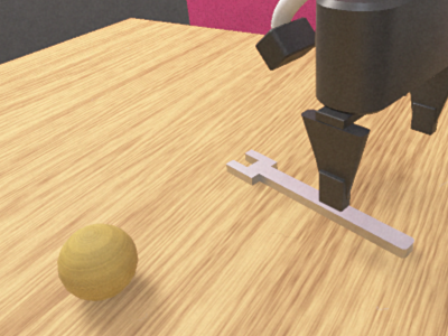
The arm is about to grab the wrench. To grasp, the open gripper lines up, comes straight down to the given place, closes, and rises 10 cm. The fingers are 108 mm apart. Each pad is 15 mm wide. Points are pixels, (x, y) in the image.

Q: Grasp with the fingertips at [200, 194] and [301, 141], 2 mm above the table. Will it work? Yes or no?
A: Yes
